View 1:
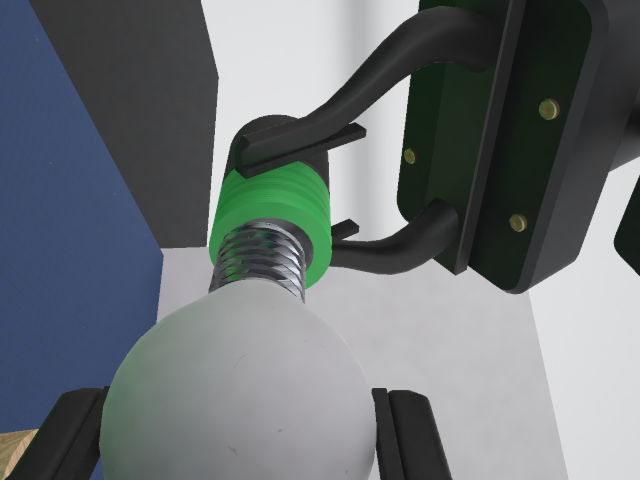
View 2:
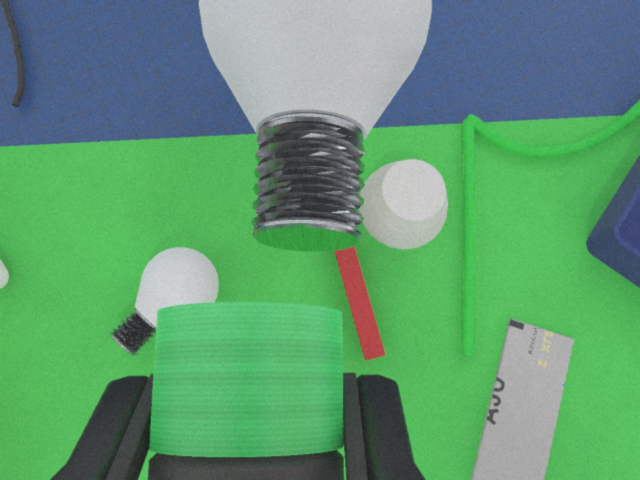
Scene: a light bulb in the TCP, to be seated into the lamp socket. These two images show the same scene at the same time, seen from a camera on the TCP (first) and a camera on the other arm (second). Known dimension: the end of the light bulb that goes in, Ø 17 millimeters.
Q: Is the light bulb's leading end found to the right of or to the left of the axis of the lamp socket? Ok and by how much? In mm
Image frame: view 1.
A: left, 1.6 mm

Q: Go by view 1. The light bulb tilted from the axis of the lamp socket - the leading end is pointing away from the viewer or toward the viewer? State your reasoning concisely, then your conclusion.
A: Leading end at [261, 256]
30 mm back along its center line: [247, 378]
If it were straight, that would be at [248, 383]
The difference has a component of 4.6 px toward the viewer
At about 4.25 px/mm, that's 4.6 / 4.25 = 1.1 mm
Its back end leans asin(1.1 / 30) = 2° that way, so its leading end points away from the viewer
Answer: away

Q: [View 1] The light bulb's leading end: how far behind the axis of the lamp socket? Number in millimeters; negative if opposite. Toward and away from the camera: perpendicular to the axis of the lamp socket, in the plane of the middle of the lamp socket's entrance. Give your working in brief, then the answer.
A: View 1: leading end at [261, 256], lamp socket at [270, 252]
View 2: leading end at [307, 240], lamp socket at [250, 313]
Let g be the gap along the axis, d the offset away from view 1's camera, and s the offset to the right in view 1
s ≈ -1.6 mm
In view 1 it looks 0.9 mm out along the axis: 0.64 g + 0.77 d + 0.01 s = 0.9
In view 2 it looks 10.9 mm out along the axis: 0.99 g - 0.02 d + 0.11 s = 10.9
Solving: g = 11.0 mm, d = -8.0 mm
Answer: -8.0

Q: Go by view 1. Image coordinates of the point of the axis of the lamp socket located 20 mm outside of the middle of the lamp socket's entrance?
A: [264, 320]

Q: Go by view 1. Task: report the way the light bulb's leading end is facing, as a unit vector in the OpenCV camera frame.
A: [-0.01, -0.59, 0.81]

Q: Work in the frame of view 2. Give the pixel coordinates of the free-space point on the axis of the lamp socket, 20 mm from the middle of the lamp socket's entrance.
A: [253, 180]

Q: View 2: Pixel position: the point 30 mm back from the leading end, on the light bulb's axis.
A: [313, 57]

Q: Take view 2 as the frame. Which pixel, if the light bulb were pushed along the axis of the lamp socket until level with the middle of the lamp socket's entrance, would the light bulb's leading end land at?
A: [307, 314]

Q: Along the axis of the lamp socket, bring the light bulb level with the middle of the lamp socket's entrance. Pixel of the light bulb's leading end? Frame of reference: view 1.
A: [265, 222]
